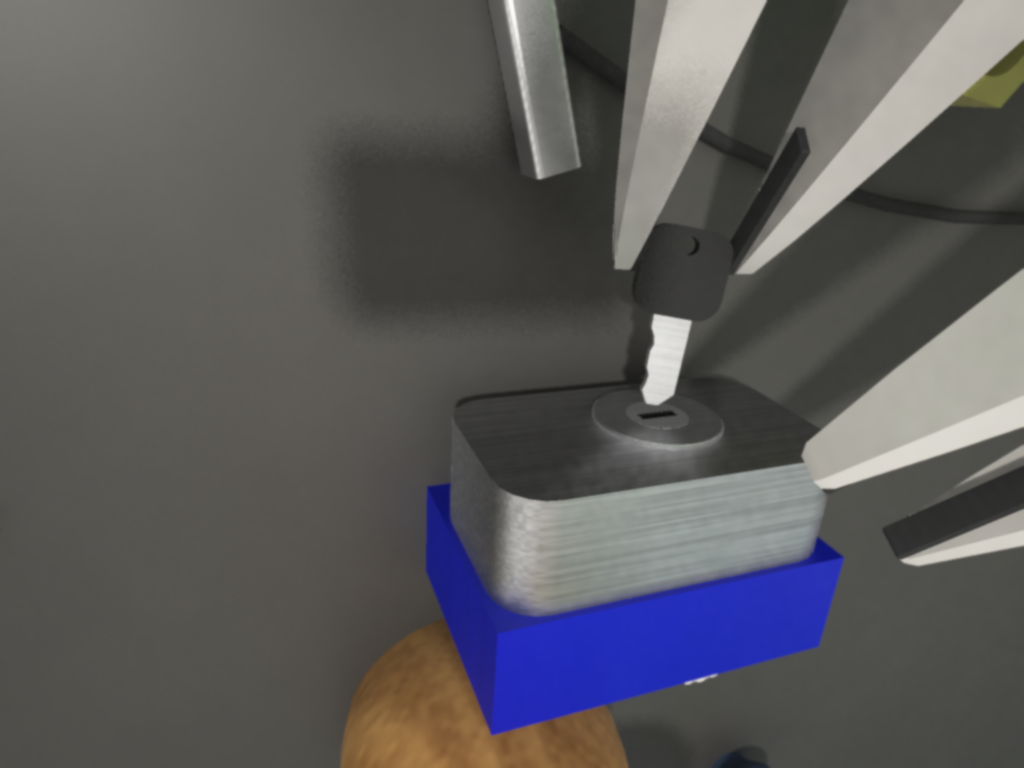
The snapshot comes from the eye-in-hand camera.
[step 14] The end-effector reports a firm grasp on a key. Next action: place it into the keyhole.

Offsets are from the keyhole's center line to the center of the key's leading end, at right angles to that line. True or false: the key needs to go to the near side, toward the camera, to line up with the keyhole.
False
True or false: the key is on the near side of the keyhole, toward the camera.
True
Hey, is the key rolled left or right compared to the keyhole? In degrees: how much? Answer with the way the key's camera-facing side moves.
Left, 18°
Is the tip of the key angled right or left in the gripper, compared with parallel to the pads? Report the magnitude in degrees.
Left, 8°
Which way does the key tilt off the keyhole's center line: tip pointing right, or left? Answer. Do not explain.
Left
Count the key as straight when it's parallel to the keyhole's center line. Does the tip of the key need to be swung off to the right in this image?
Yes.
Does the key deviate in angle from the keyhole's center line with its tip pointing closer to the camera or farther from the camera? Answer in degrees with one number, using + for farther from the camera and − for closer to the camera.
-11
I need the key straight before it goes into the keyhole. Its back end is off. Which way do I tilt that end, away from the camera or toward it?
Toward the camera.
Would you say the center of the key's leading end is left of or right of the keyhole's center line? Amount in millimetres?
Left, 1.9 mm
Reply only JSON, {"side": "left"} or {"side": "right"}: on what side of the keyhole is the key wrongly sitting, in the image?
{"side": "left"}
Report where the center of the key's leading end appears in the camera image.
(650, 402)
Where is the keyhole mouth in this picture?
(657, 414)
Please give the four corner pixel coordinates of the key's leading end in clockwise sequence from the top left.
(644, 400), (655, 402), (657, 405), (646, 403)
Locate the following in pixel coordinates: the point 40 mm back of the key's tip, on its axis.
(692, 228)
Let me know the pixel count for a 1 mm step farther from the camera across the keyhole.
1.7
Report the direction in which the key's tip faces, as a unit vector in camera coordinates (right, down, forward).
[-0.18, 0.96, 0.22]
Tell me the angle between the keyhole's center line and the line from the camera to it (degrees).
66°
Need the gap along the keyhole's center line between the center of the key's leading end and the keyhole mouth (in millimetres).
4.1 mm
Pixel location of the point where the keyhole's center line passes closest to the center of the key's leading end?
(659, 399)
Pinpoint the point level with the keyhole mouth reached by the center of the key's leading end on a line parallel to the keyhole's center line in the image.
(648, 419)
